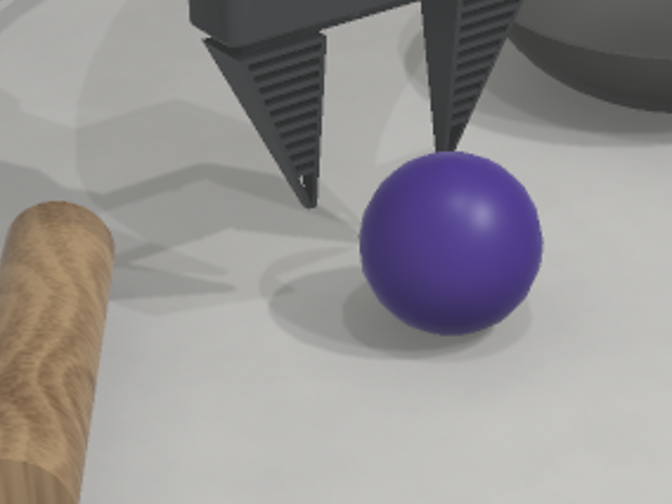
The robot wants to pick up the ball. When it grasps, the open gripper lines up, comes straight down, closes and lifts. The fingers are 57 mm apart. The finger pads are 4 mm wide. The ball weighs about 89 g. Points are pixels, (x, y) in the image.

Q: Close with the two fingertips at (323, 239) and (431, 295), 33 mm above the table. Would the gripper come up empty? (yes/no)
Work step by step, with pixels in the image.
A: Way in: clear.
The fingers overlap it by 14 mm from their tips.
They meet a corner or a slope.
That's too steep for friction to hold.
Answer: yes
